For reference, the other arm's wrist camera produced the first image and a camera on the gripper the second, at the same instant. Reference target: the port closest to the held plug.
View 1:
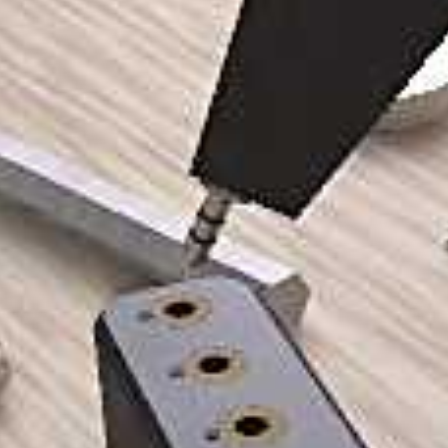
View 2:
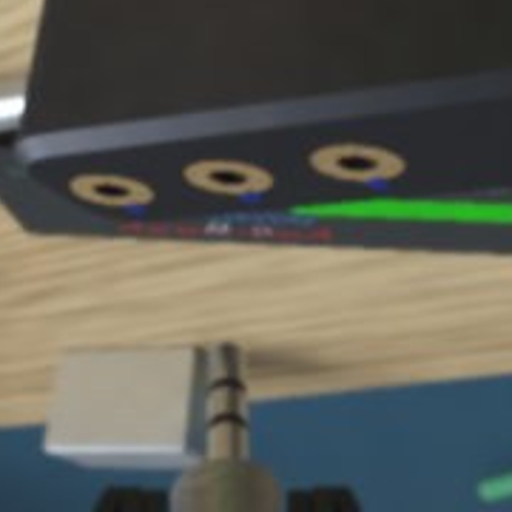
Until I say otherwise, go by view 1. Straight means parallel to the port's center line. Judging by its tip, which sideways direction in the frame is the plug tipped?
Left

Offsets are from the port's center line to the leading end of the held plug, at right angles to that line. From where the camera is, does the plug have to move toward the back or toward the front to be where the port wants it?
back

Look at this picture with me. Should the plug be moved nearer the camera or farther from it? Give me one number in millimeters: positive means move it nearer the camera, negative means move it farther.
-1 mm

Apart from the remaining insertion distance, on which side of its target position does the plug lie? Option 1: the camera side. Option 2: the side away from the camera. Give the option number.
1

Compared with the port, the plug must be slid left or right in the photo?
Right

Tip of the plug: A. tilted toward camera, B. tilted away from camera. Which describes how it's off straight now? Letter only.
B
